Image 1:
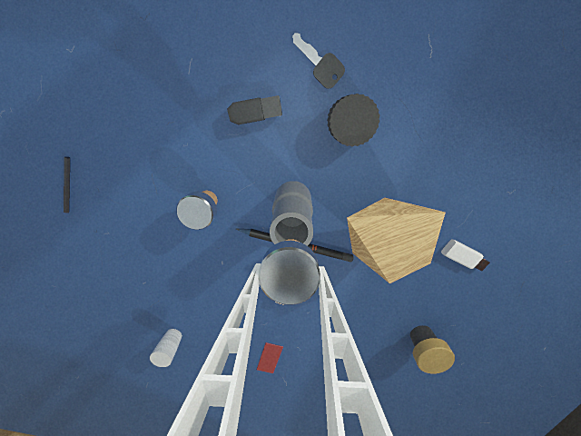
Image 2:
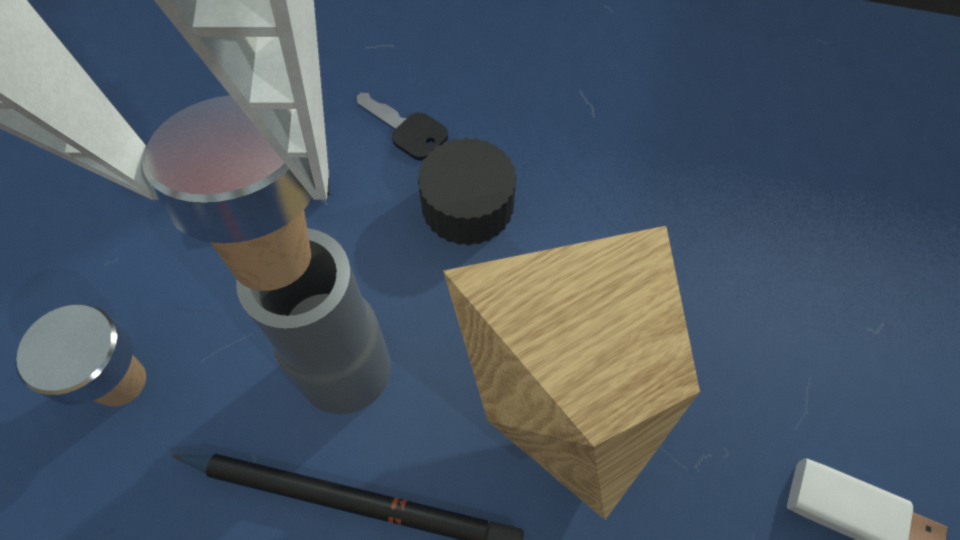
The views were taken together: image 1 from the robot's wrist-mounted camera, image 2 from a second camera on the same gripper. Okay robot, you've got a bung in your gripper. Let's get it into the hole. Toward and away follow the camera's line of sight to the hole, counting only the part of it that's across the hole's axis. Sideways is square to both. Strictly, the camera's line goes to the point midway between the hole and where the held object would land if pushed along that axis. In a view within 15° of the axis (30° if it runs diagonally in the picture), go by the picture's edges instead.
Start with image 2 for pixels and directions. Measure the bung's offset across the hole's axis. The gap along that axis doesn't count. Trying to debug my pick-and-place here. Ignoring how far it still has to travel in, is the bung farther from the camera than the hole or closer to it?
Closer
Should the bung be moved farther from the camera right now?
Yes
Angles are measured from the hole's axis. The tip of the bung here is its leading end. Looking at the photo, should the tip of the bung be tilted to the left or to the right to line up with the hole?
To the right.
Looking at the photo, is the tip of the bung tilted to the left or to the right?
To the left.
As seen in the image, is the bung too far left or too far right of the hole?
Too far left
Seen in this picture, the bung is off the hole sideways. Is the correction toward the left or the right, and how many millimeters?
Toward the right, 3 mm
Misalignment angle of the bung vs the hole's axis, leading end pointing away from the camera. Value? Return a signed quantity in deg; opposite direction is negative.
-9
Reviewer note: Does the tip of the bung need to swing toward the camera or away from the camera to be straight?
The tip needs to swing 9° away from the camera.
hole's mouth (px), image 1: (291, 232)
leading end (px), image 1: (291, 253)
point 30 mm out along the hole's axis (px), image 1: (290, 255)
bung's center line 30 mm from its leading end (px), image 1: (289, 272)
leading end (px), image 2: (271, 259)
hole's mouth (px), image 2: (293, 276)
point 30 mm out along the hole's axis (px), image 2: (259, 215)
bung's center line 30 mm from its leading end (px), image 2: (232, 164)
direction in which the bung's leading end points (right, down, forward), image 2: [0.01, 0.61, 0.80]
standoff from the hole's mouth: 19 mm
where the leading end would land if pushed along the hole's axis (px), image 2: (292, 294)
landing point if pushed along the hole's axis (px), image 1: (291, 239)
